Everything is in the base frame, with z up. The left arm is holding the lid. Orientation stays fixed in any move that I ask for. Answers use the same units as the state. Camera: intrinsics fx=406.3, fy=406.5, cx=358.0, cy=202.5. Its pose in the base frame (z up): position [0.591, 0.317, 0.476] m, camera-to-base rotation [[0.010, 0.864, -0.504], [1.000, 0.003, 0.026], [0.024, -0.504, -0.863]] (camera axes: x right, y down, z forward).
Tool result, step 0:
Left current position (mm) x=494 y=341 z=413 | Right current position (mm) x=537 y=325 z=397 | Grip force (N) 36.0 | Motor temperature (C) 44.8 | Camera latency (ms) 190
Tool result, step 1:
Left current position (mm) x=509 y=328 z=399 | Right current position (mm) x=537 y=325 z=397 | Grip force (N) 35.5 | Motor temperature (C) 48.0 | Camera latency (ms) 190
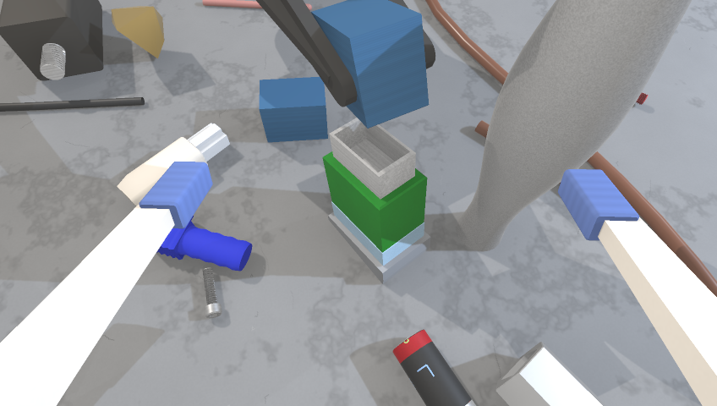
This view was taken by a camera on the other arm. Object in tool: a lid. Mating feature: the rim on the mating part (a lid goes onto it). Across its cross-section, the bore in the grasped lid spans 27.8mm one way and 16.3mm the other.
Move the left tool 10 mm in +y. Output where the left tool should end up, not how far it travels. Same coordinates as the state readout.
x=509 y=338 z=399
